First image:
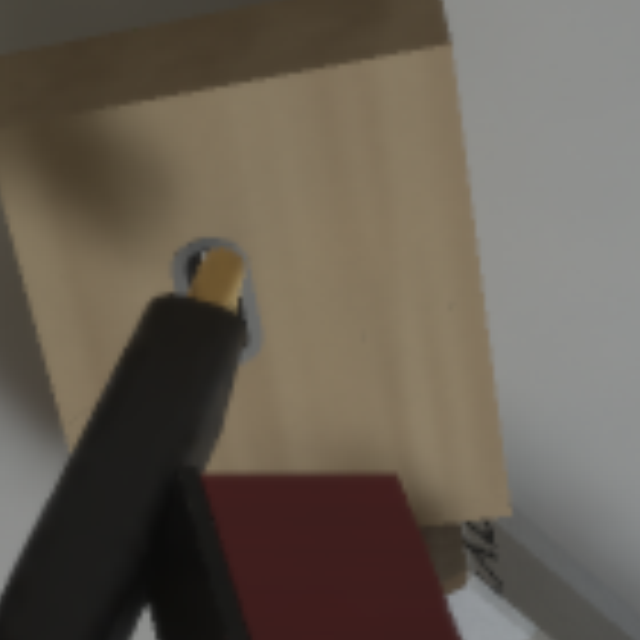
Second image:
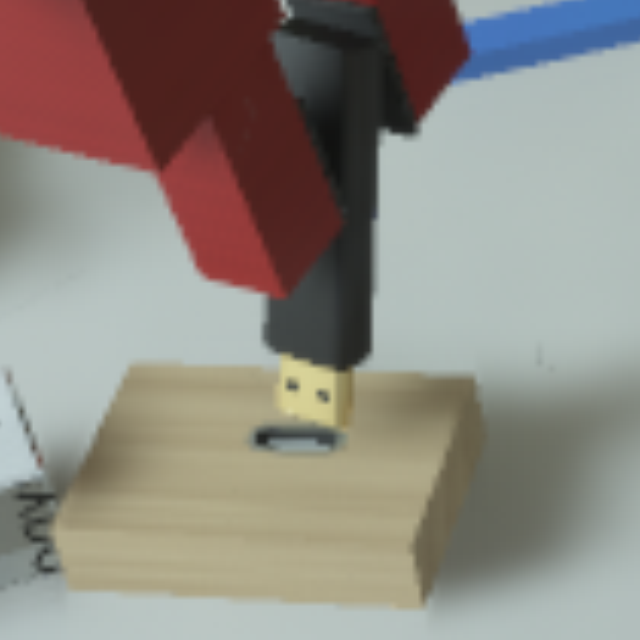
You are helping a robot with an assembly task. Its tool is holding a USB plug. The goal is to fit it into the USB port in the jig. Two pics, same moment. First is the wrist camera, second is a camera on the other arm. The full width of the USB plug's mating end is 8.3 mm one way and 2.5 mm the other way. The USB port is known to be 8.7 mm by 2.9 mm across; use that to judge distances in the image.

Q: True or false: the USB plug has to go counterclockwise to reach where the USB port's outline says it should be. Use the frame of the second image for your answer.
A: True.
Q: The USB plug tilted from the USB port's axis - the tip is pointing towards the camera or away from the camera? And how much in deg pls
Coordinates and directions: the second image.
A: Towards, 11°
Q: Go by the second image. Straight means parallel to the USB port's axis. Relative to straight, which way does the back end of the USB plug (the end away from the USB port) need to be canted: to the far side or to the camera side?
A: Camera side
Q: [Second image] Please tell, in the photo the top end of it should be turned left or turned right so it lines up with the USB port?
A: left
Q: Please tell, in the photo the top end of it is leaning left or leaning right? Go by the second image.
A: right
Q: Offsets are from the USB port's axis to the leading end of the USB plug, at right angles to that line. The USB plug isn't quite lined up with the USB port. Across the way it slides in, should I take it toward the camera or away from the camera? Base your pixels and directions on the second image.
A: away
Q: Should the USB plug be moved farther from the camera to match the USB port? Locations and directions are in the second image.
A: Yes
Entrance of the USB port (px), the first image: [217, 303]
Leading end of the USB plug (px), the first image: [215, 302]
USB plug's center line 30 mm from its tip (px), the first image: [70, 610]
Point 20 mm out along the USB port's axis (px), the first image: [234, 526]
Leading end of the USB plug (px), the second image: [314, 417]
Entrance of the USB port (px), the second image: [297, 438]
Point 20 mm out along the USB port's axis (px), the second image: [258, 274]
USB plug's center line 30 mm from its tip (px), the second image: [323, 124]
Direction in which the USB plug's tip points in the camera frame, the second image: [-0.07, 0.84, 0.54]
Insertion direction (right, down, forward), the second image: [0.12, 0.69, 0.72]
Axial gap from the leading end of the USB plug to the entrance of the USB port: 3.0 mm
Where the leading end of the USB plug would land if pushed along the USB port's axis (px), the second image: [320, 440]
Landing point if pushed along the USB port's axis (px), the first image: [213, 272]
